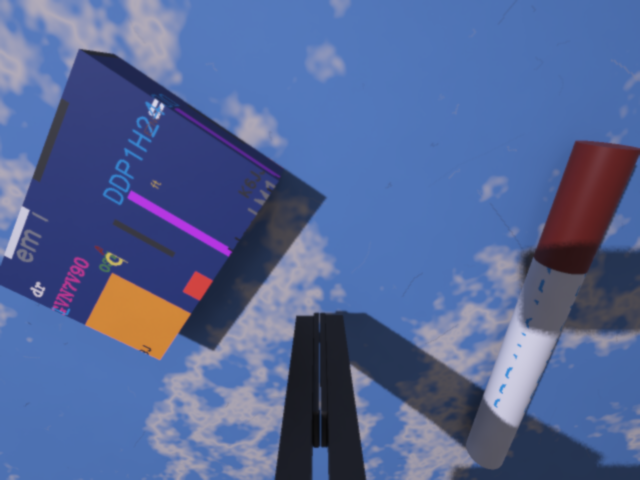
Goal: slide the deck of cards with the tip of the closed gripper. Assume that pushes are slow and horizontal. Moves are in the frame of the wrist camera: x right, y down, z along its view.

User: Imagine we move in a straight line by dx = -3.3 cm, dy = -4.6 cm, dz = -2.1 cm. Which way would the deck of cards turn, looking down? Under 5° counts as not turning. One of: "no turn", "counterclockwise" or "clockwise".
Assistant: counterclockwise

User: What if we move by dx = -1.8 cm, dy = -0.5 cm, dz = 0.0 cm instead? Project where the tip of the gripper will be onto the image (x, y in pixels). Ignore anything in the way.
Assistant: (272, 315)

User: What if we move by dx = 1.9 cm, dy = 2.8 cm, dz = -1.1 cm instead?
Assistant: (374, 418)
